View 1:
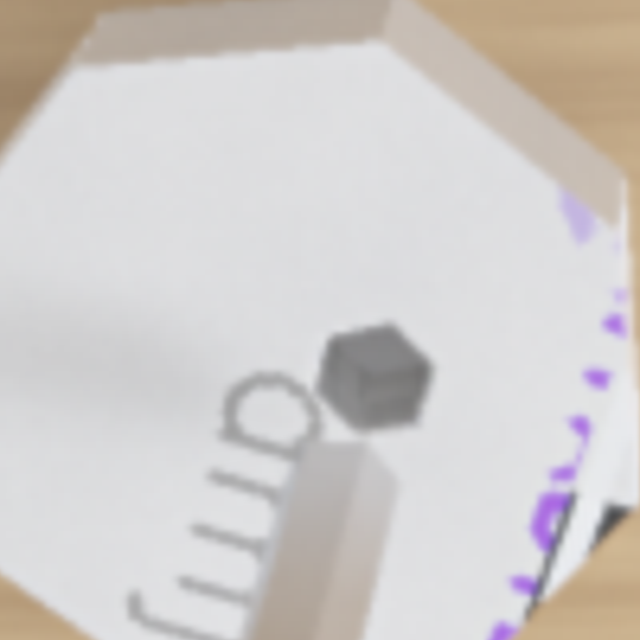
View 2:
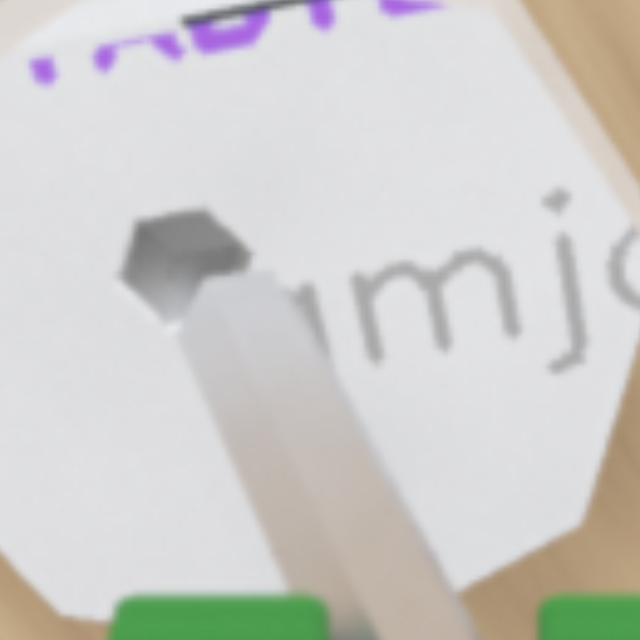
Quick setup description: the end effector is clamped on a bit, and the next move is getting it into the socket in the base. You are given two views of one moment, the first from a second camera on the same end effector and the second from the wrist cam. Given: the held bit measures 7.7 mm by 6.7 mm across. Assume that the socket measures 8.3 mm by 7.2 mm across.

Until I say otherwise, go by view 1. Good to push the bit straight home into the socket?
No. Swing the bit's back end 14° nearer to the camera, pivoting on its leading end. Turn it 11° anticlockwise, as seen from its back end. Move the bit 3.4 mm nearer to the camera. Then push it straight in.
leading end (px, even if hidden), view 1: [344, 476]
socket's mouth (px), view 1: [372, 380]
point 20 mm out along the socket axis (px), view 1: [340, 524]
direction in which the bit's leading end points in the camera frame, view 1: [0.18, -0.74, 0.64]
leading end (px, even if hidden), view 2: [239, 322]
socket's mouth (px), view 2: [185, 269]
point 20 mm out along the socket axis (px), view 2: [170, 448]
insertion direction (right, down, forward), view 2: [-0.03, -0.62, 0.78]
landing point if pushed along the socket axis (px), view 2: [241, 262]
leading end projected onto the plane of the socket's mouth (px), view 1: [355, 425]
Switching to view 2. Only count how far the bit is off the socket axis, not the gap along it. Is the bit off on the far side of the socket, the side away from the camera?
No
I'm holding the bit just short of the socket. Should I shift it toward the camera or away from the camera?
I should shift it away from the camera.
